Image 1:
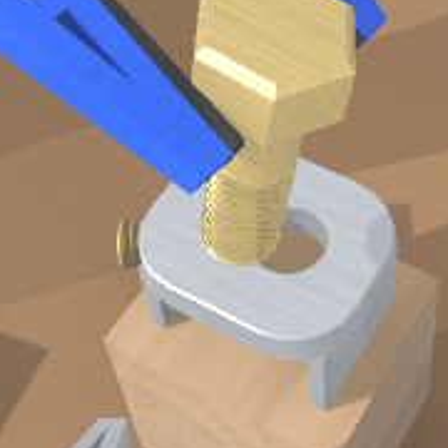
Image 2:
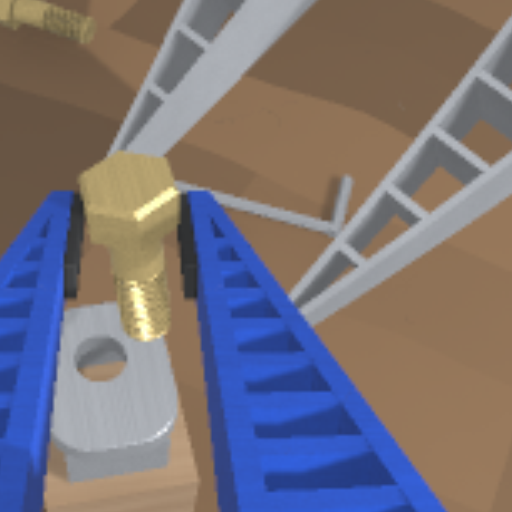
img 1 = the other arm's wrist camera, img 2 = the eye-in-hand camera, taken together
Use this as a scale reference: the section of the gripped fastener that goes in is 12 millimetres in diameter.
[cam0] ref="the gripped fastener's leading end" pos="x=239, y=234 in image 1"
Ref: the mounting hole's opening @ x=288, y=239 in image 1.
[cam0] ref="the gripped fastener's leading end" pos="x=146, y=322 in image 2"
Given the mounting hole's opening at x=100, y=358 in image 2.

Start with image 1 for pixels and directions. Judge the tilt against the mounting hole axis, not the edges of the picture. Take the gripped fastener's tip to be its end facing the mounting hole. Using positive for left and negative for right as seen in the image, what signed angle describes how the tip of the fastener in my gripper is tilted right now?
10°

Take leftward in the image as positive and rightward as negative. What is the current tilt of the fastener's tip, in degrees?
10°

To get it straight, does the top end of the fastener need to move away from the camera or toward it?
Away

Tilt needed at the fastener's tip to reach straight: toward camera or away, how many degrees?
Toward, 3°

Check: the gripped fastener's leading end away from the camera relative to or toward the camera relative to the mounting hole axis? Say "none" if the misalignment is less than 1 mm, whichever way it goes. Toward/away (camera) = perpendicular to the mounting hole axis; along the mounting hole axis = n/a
Toward

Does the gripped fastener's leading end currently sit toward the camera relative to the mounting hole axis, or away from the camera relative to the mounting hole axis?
Toward
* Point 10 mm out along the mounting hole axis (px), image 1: x=285, y=204
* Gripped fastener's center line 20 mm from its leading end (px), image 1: x=254, y=153
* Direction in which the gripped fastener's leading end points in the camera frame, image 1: [-0.17, 0.65, 0.74]
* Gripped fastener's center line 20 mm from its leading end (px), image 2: x=138, y=265
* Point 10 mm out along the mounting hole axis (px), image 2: x=99, y=339
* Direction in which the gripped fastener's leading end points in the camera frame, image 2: [0.10, 0.73, 0.67]
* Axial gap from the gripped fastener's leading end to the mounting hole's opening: 16 mm
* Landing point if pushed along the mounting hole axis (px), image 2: x=145, y=353
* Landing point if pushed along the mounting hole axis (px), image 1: x=247, y=290

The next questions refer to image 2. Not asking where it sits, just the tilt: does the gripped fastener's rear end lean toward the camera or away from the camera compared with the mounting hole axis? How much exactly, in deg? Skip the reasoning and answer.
9 deg away

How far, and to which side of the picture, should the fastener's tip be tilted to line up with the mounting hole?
6° to the left

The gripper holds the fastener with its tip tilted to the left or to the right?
The tip is tilted to the right.
